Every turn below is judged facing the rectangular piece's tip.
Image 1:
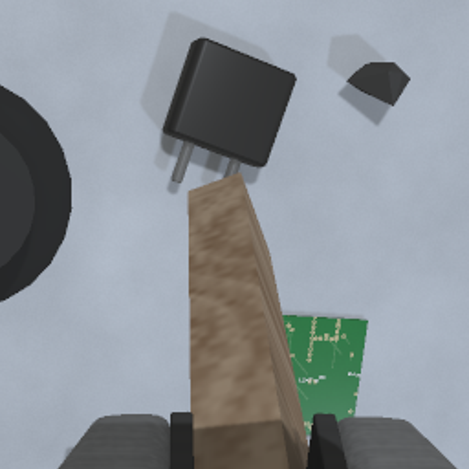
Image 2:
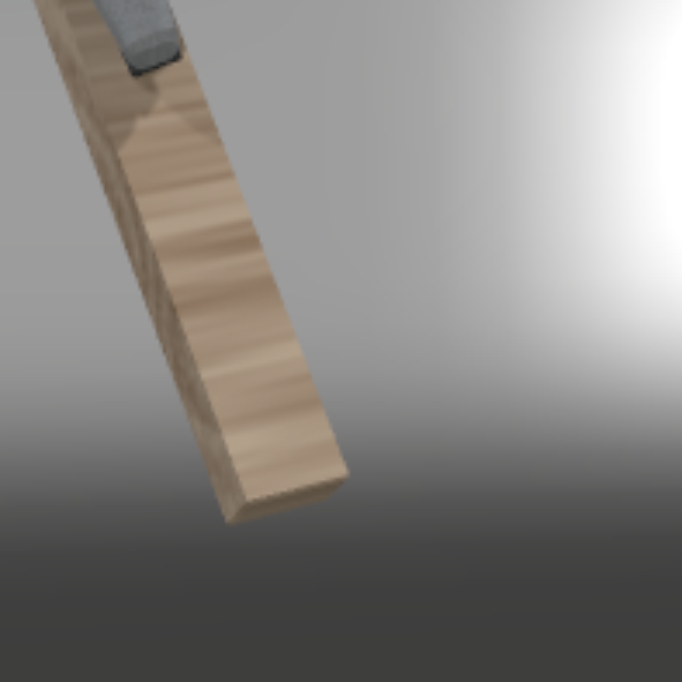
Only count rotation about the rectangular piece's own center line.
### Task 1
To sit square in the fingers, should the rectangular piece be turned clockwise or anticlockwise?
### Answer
Anticlockwise
